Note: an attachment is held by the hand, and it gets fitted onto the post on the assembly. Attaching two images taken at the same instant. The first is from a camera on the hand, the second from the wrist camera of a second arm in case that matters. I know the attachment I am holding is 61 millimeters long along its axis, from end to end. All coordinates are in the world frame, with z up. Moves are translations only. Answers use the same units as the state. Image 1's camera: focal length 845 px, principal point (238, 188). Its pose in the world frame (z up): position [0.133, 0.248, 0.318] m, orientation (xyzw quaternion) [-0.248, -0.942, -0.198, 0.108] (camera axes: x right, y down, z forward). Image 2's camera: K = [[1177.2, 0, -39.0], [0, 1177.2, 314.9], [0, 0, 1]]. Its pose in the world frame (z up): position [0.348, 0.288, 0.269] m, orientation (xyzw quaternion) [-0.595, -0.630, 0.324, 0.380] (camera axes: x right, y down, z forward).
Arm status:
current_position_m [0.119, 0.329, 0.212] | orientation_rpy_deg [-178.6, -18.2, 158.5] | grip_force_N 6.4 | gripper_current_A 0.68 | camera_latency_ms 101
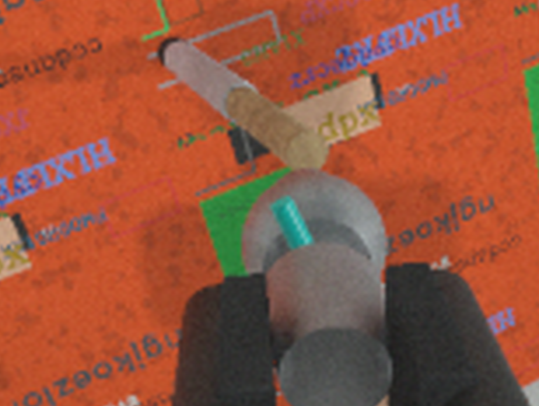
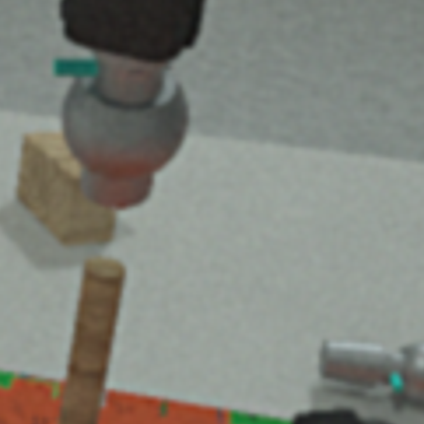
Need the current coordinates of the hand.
[0.119, 0.329, 0.212]
